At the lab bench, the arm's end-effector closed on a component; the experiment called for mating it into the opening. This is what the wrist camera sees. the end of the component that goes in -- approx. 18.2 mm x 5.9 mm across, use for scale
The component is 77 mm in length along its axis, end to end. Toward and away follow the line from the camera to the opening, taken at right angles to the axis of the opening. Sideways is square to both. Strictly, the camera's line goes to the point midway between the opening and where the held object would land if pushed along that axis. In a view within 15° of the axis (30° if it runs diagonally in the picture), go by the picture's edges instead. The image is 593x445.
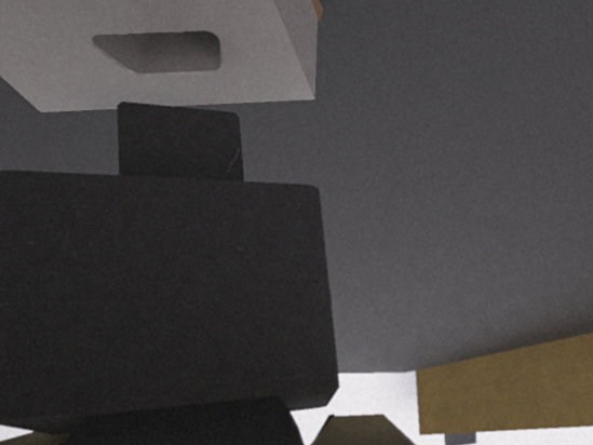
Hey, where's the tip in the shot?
x=182, y=117

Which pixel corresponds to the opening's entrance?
x=165, y=54

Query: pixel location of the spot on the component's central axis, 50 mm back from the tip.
x=198, y=394

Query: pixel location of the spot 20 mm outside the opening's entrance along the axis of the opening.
x=150, y=150

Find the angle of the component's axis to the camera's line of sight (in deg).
56°

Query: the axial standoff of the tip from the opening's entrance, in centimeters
0.84 cm

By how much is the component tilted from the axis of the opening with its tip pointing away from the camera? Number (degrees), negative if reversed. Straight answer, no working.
-4

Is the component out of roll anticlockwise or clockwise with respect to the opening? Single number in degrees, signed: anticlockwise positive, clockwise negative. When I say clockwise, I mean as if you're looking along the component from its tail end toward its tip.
-20

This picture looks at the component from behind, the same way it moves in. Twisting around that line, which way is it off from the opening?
Clockwise.

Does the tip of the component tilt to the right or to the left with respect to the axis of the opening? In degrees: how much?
Left, 8°

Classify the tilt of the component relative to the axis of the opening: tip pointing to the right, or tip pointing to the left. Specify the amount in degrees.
Left, 8°

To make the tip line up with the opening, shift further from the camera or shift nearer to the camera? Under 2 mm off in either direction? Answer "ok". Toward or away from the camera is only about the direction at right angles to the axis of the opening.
Nearer

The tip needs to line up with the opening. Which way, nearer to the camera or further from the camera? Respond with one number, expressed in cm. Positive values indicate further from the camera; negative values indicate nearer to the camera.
-0.40
